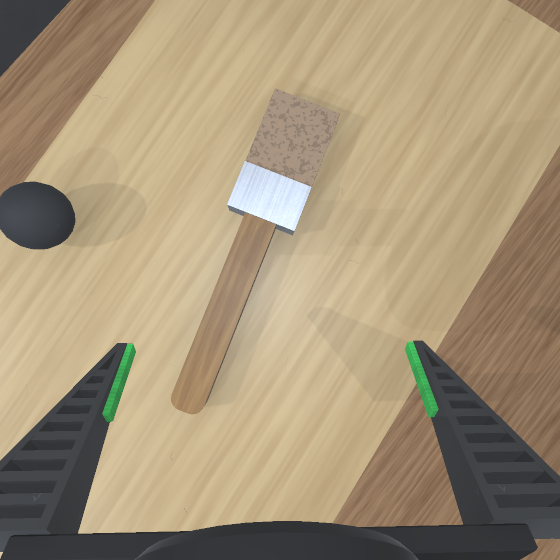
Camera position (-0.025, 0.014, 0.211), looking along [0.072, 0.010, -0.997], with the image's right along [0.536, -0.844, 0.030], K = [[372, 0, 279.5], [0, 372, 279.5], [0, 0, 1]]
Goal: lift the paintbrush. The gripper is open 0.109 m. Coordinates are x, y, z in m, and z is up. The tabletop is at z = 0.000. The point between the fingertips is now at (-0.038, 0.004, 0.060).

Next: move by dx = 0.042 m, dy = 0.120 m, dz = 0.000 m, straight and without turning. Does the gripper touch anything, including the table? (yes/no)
no

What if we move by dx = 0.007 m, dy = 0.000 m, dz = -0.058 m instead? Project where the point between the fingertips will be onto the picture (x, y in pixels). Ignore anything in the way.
(277, 324)

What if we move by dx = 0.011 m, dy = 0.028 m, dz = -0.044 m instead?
(237, 290)

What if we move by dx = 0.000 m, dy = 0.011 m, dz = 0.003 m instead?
(248, 331)

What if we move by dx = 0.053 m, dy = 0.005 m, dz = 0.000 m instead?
(331, 230)
